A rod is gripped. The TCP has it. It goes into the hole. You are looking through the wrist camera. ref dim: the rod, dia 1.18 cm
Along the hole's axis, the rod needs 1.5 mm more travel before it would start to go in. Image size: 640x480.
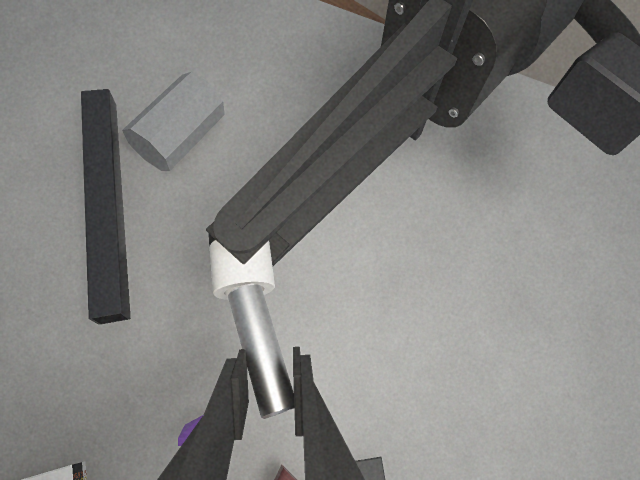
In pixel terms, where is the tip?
(244, 289)
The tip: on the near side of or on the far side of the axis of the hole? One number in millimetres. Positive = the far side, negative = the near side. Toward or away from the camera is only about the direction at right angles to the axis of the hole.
-7.0
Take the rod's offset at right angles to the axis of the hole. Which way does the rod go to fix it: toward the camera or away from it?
Away from the camera, 7.0 mm.
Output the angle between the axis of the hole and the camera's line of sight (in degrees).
73 deg
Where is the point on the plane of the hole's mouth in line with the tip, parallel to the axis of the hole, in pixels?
(243, 285)
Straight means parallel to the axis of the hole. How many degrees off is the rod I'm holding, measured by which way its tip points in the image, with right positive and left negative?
-10°
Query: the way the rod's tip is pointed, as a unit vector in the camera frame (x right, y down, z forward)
[-0.33, -0.88, 0.34]
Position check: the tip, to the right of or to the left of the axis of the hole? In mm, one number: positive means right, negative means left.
-0.1
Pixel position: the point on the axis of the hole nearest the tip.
(244, 295)
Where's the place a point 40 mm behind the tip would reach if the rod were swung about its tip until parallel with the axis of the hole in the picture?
(256, 413)
